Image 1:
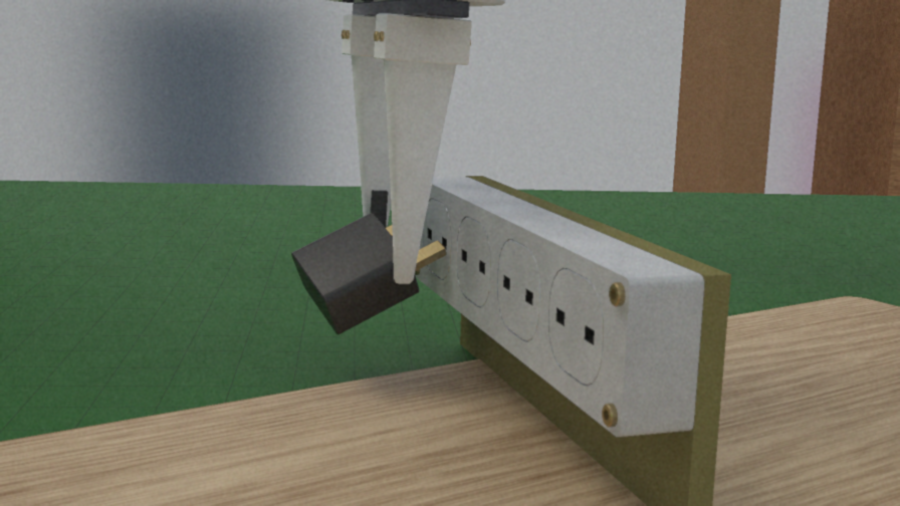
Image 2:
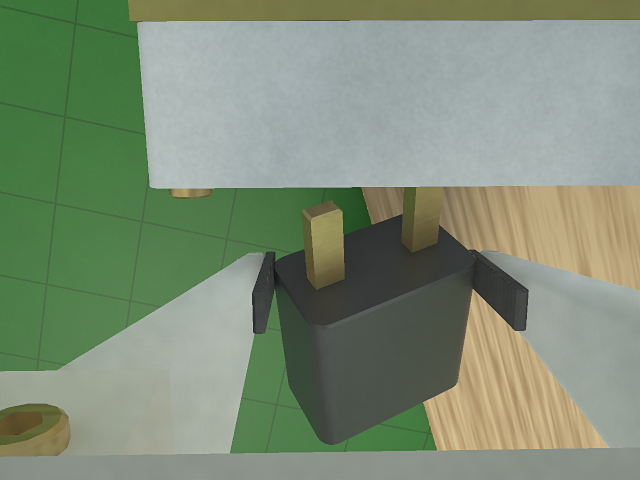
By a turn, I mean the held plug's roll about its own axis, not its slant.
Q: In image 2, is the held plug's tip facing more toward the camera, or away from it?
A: Toward
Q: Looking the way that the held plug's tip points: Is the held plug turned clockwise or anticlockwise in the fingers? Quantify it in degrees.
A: Clockwise, 26°
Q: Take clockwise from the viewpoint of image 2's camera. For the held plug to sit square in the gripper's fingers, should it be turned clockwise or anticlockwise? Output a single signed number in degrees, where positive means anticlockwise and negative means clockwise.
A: -26
